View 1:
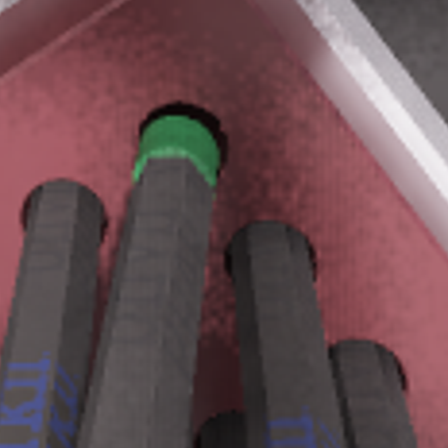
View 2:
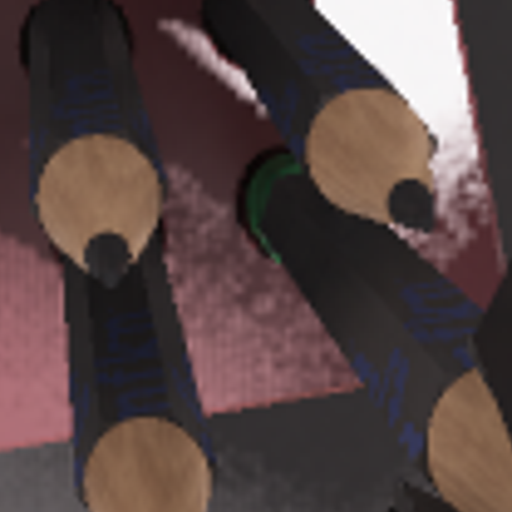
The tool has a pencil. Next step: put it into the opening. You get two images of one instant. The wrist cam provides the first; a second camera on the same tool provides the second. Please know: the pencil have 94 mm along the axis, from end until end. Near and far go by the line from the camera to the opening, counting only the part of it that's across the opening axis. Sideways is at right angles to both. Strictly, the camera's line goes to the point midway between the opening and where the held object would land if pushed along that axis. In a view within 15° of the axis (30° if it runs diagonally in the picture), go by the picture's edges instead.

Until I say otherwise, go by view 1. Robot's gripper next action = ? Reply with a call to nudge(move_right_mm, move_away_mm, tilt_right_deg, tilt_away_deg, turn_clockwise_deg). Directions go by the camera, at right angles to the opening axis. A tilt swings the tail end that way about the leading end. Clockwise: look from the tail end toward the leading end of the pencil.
nudge(0.3, 0.0, 5, -3, 0)
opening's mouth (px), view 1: (181, 145)
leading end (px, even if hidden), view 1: (179, 147)
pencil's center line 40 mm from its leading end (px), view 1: (143, 370)
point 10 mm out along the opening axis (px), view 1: (182, 186)
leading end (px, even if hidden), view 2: (294, 202)
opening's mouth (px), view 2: (292, 203)
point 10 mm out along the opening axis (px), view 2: (309, 234)
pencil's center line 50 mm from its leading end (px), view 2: (399, 324)
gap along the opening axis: 1 mm
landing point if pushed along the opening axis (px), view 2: (294, 201)
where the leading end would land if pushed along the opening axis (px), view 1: (179, 145)
